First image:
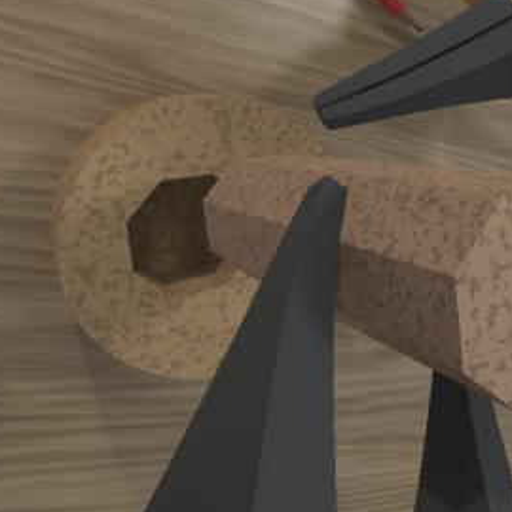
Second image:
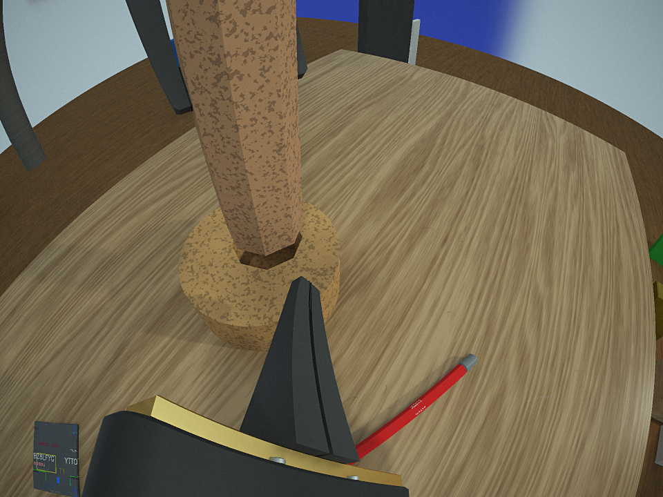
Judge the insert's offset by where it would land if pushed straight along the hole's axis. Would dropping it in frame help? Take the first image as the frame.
Yes

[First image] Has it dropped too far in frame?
No

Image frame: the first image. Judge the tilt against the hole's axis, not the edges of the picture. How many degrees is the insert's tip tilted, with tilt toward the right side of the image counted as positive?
-3°

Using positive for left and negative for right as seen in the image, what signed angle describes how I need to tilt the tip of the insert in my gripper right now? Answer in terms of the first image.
-3°

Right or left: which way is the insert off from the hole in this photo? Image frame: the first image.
It's off to the right.

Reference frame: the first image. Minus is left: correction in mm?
-14 mm

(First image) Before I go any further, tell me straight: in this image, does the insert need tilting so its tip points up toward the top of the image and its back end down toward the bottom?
Yes

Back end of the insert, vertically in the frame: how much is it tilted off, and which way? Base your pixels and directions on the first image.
3°, up

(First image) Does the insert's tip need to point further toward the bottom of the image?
No
